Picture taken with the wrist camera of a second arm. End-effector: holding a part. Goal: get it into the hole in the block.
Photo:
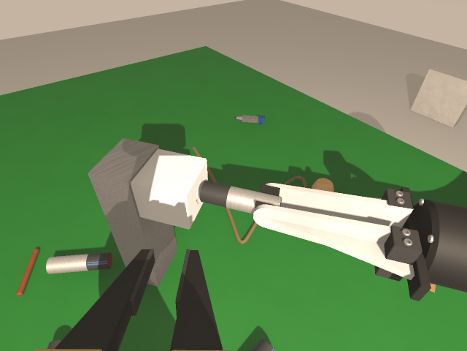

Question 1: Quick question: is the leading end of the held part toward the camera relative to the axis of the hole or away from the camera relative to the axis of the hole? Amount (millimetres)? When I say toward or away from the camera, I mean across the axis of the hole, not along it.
Hard to tell from this view: probably between 6.0 mm toward and 7.0 mm away. I'd look again from closer, or from another side.

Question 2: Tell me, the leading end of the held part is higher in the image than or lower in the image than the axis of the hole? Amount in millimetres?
0.0 mm

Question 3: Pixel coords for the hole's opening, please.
[201, 190]

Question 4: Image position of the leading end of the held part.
[203, 191]

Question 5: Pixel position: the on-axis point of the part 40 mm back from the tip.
[249, 201]

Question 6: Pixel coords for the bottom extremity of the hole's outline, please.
[198, 201]

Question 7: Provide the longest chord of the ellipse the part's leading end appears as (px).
22 px

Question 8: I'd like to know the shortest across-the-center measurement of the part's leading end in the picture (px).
6 px

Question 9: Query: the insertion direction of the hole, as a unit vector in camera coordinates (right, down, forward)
[-0.96, -0.20, 0.20]

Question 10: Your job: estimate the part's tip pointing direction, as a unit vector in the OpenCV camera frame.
[-0.96, -0.20, 0.20]

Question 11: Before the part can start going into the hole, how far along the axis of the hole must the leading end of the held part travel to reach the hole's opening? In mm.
2.0 mm

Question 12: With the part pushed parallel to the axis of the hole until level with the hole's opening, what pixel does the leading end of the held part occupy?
[201, 190]
